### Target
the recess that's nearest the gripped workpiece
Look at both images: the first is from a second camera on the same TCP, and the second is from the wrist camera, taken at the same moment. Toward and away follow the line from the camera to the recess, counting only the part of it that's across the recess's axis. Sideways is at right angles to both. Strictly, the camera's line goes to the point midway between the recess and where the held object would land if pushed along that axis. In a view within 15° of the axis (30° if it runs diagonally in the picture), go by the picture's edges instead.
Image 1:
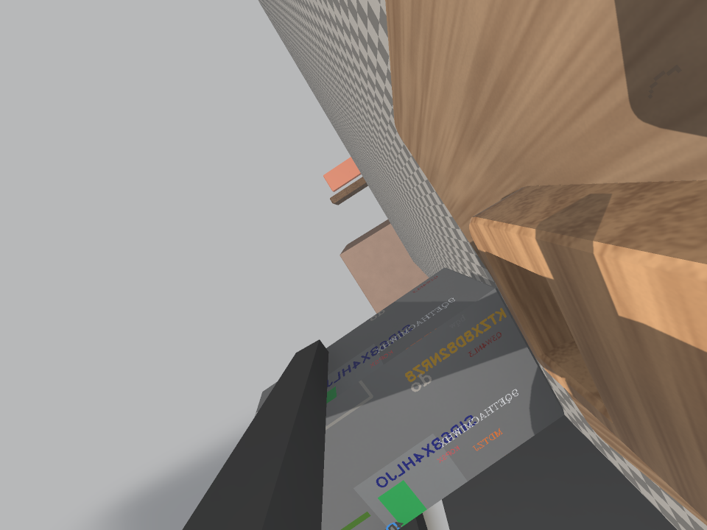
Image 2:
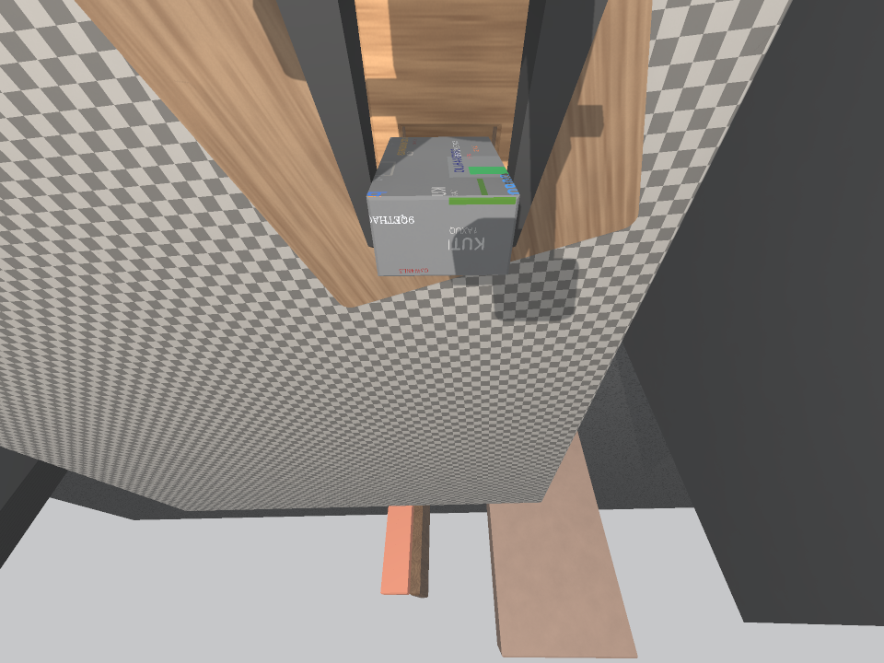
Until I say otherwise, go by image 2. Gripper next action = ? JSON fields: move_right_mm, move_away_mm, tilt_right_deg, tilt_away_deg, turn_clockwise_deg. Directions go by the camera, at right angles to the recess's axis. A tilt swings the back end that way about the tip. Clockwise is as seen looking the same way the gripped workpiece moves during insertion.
{"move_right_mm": 5.2, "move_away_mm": 0.3, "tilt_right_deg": -1, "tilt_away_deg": 9, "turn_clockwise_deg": 0}
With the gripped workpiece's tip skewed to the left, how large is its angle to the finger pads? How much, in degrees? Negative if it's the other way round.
1
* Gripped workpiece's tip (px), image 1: (500, 332)
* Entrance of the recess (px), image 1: (540, 326)
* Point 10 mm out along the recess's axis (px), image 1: (512, 341)
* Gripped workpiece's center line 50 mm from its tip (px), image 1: (375, 418)
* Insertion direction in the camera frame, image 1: [0.85, -0.51, -0.14]
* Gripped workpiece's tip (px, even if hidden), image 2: (439, 168)
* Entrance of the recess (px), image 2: (449, 158)
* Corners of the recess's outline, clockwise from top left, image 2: (401, 128), (497, 128), (491, 185), (406, 185)
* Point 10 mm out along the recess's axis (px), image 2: (449, 166)
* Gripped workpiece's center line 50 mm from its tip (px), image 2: (441, 204)
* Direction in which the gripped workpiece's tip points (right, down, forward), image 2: [-0.02, -0.66, 0.75]
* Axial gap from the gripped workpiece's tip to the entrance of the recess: 11.9 mm
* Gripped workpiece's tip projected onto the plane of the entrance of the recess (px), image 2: (439, 157)
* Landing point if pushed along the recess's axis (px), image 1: (534, 314)
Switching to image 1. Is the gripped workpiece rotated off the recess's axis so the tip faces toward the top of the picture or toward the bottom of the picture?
Up
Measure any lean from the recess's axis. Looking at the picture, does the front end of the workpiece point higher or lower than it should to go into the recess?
higher
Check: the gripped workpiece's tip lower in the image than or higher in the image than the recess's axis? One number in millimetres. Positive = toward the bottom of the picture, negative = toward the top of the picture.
-3.8
